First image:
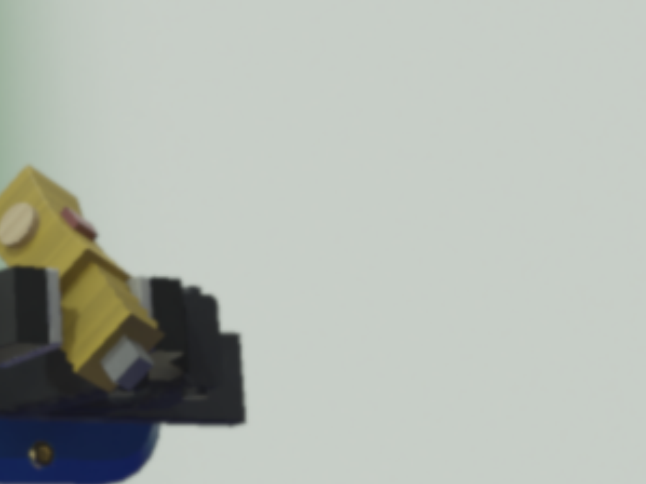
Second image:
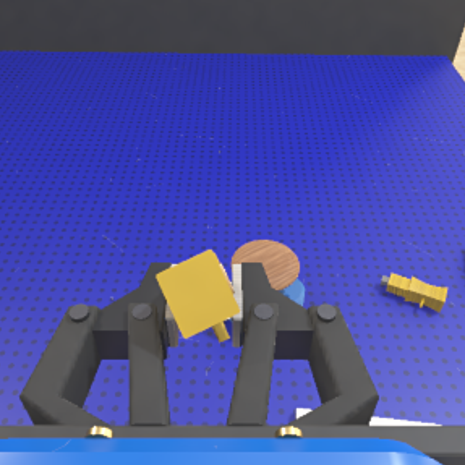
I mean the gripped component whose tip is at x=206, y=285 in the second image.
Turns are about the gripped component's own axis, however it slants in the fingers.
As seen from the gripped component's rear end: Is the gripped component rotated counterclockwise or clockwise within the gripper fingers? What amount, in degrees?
25° counterclockwise

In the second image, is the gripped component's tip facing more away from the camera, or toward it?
Away

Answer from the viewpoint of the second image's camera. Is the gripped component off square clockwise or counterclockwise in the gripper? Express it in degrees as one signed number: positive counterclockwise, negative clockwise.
25

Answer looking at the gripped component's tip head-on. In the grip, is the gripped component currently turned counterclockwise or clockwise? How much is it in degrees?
25° clockwise

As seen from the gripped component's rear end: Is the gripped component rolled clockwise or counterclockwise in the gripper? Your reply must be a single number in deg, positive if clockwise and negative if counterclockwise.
-25
